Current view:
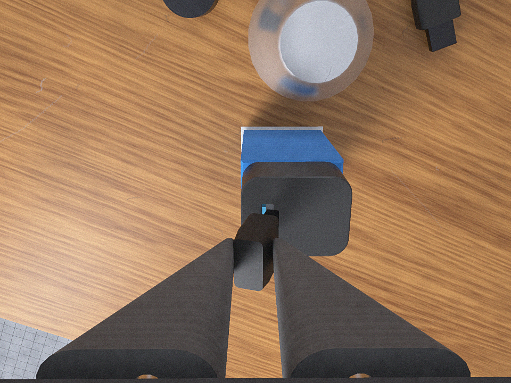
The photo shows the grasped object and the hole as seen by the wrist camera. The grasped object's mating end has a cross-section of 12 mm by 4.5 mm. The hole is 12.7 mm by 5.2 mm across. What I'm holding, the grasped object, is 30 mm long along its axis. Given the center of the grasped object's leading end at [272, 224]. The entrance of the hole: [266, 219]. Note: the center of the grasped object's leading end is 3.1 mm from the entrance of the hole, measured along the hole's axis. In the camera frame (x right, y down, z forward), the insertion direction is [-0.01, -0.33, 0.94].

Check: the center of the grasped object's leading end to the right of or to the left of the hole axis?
Right
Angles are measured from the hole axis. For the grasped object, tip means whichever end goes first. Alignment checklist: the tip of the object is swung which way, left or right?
right
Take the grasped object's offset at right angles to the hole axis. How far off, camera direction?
0.8 mm too far from the camera.
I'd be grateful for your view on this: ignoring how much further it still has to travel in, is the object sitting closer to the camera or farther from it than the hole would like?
farther
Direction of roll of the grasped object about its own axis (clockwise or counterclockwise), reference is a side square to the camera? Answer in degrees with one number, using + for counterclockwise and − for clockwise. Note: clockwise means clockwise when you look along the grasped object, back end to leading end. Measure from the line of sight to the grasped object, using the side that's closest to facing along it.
27
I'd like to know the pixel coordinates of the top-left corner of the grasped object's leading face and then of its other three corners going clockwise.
[267, 208], [279, 210], [278, 240], [266, 238]
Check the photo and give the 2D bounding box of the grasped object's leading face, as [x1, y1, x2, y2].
[266, 208, 279, 240]
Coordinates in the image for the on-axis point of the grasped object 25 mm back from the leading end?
[252, 258]
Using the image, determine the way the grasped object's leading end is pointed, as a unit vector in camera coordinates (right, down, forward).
[0.29, -0.34, 0.89]
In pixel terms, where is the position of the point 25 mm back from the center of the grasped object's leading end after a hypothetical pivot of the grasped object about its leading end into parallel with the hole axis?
[276, 257]
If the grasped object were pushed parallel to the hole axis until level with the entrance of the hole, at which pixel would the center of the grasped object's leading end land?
[272, 221]
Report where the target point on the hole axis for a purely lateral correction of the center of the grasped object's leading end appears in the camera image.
[266, 223]
